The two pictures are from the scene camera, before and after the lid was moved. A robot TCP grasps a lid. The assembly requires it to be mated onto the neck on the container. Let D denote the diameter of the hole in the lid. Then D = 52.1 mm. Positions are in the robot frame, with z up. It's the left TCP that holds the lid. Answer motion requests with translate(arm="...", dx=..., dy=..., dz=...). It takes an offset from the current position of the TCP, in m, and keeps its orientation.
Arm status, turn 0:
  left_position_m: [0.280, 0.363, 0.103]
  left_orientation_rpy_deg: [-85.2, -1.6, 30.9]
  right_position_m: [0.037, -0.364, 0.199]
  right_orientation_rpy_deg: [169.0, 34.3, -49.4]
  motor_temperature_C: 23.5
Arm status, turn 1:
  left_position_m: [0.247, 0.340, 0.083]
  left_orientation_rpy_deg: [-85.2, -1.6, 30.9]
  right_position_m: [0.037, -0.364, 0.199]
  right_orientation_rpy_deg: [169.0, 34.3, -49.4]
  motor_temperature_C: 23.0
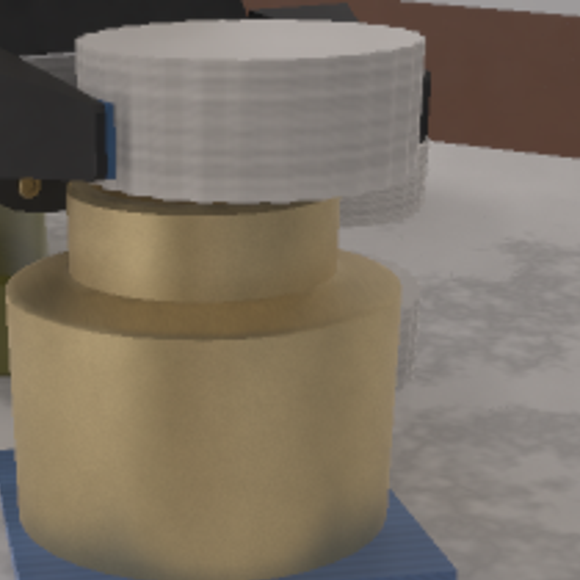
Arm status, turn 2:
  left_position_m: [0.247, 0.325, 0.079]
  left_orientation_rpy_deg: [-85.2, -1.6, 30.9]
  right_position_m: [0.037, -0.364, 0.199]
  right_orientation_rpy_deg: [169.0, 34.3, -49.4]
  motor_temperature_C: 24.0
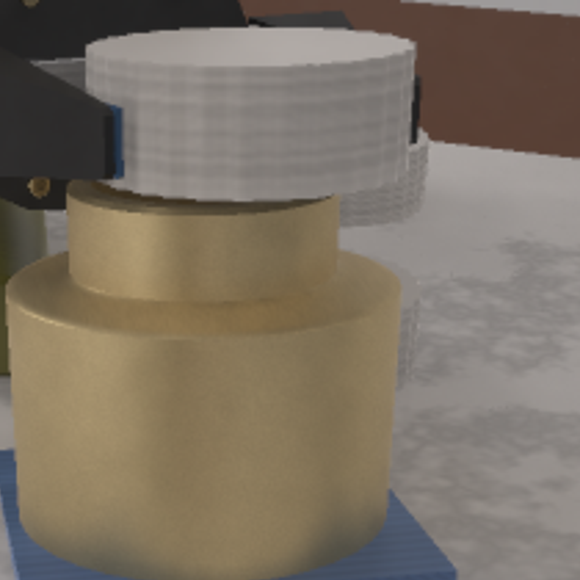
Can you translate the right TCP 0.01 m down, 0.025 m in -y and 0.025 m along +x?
translate(arm="right", dx=0.025, dy=-0.025, dz=-0.010)
